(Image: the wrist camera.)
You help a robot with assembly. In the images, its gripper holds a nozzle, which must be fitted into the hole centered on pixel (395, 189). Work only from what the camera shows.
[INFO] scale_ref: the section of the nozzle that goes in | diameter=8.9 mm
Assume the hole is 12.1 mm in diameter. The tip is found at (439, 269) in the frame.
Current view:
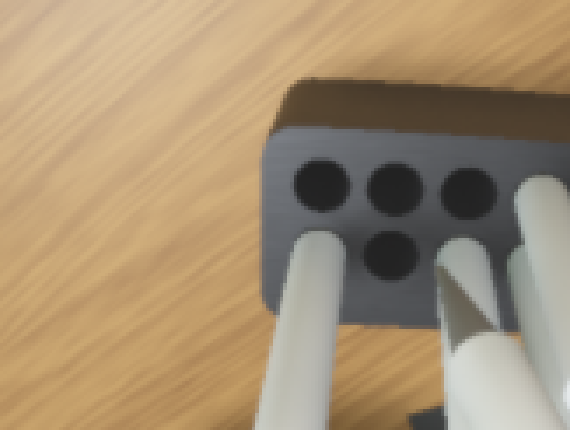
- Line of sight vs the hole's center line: 21°
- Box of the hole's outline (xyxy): [366, 162, 424, 216]
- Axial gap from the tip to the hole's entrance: 38.9 mm
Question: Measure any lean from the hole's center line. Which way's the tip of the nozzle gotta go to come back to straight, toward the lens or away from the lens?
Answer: Toward
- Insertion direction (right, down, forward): [-0.04, -0.50, 0.86]
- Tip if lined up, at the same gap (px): (393, 272)
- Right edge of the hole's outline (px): (424, 188)
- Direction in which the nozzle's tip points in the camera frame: [-0.19, -0.43, 0.88]
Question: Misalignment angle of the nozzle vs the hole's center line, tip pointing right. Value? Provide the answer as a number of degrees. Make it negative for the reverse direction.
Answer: -8
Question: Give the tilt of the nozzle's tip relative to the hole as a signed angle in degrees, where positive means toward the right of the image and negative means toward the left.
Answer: -8°
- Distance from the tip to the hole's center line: 7.9 mm
